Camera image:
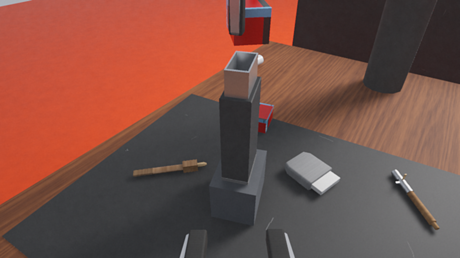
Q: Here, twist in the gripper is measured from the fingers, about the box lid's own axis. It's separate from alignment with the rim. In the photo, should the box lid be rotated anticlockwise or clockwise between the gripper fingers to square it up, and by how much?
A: It should be rotated 22° clockwise between the fingers.

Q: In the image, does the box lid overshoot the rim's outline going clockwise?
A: No.

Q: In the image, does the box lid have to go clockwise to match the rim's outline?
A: Yes.

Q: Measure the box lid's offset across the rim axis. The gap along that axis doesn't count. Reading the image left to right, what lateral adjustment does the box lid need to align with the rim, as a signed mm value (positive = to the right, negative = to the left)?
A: -2.1 mm

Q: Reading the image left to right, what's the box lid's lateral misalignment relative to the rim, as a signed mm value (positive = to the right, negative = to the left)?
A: +2.1 mm

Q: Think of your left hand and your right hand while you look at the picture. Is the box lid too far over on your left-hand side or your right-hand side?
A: It's too far over on the right-hand side.
